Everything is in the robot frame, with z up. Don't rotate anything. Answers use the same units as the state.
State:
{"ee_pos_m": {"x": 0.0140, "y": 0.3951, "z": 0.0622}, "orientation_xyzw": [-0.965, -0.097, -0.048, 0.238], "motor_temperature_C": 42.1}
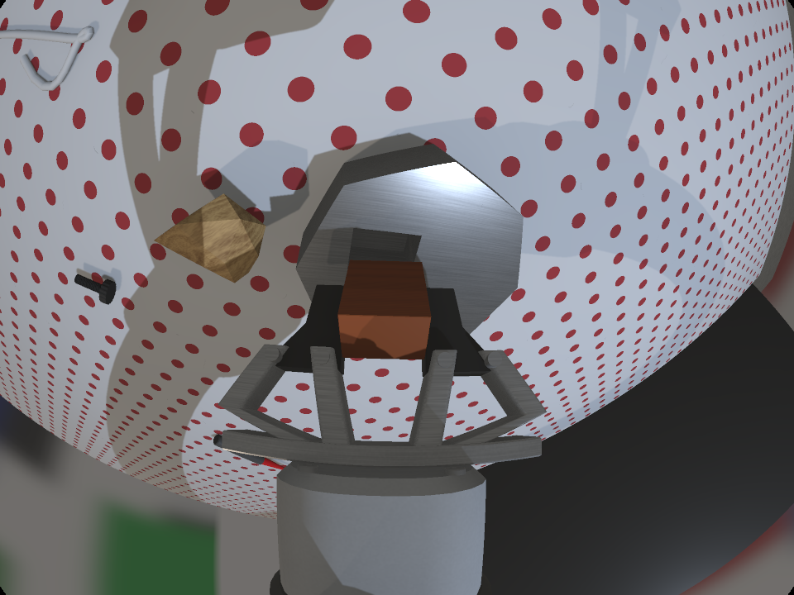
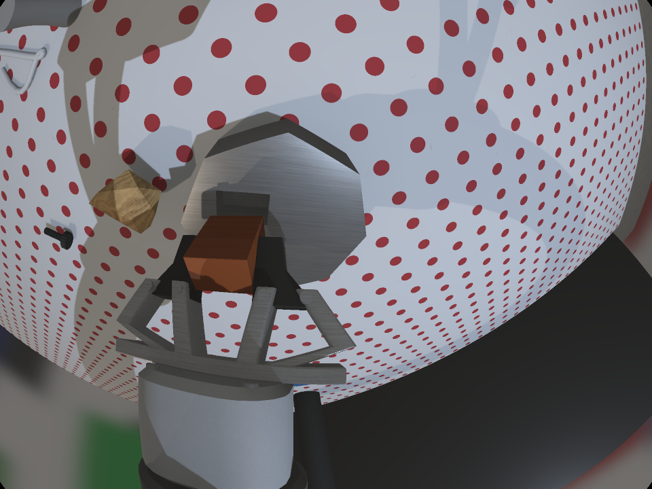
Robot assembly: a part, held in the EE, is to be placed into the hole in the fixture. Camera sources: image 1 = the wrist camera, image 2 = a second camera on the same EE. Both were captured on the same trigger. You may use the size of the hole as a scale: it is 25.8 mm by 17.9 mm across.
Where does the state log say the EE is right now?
{"x": 0.0140, "y": 0.3951, "z": 0.0622}
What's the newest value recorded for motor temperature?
42.1 C
